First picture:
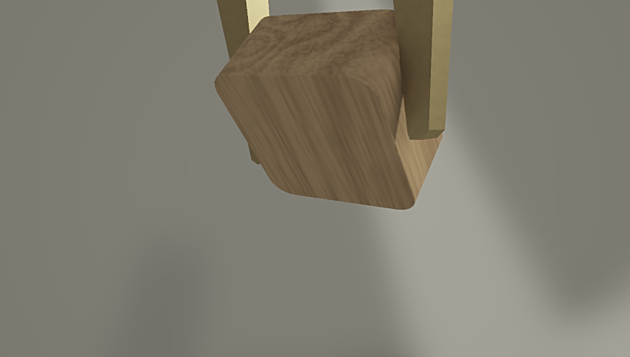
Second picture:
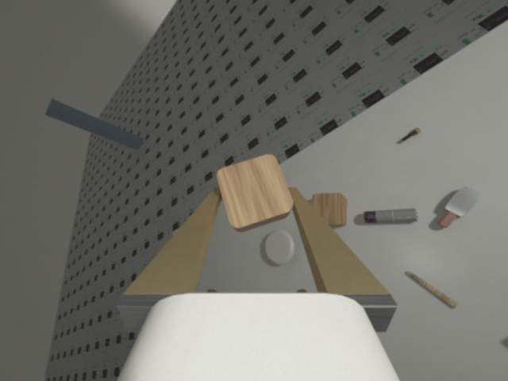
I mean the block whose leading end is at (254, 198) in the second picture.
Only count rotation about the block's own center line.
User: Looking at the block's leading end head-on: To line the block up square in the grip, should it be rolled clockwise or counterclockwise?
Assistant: counterclockwise

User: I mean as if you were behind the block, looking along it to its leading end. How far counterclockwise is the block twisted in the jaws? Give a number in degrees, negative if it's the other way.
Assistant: 18.0

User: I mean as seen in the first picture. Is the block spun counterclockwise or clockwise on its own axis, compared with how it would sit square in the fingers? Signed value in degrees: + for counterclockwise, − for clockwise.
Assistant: -18.0

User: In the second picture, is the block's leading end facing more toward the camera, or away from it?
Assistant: away
